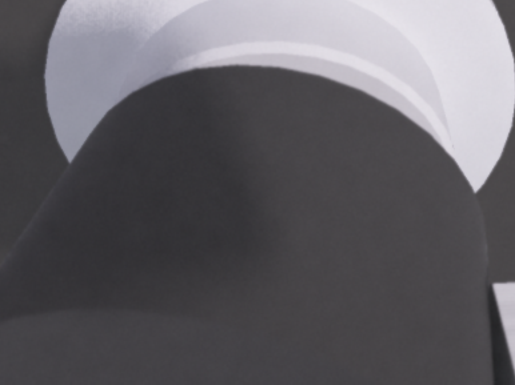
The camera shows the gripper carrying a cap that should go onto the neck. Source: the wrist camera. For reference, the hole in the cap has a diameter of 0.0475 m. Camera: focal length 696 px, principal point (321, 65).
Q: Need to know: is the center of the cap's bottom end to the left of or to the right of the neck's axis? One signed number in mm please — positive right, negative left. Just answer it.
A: 0
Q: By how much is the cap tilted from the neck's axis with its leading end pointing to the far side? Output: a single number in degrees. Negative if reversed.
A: -1
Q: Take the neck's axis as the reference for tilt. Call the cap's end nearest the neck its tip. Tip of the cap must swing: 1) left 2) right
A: 1
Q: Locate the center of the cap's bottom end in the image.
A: (275, 234)
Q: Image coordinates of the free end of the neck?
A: (277, 199)
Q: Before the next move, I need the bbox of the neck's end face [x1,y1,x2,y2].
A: [100, 53, 451, 310]
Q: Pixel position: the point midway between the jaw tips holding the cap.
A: (238, 327)
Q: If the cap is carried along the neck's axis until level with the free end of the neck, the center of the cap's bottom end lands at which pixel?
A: (277, 199)
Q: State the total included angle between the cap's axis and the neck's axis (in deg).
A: 9°
